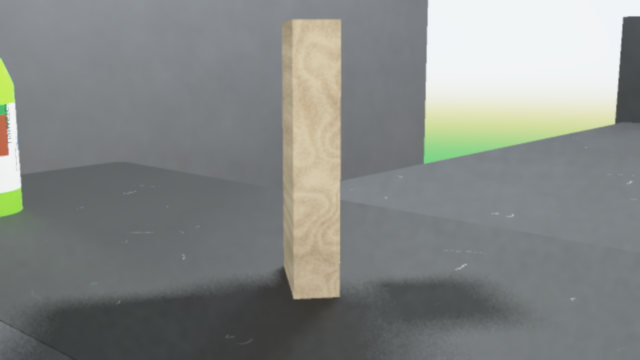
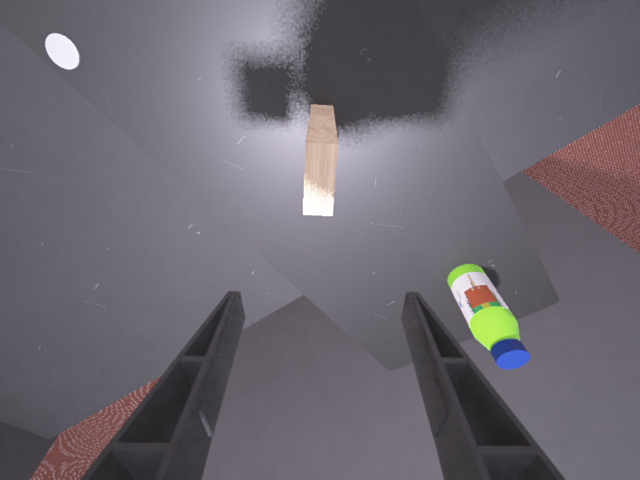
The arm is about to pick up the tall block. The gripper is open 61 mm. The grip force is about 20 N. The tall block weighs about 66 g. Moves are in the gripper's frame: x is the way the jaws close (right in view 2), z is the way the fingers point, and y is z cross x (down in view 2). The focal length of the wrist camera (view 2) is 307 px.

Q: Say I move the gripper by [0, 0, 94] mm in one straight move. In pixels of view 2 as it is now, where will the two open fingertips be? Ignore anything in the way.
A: [275, 195] and [371, 195]

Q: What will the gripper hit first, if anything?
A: Nothing

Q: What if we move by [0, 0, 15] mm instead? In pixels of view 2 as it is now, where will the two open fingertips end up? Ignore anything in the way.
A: [250, 278] and [395, 278]

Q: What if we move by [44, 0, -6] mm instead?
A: [359, 317] and [528, 318]
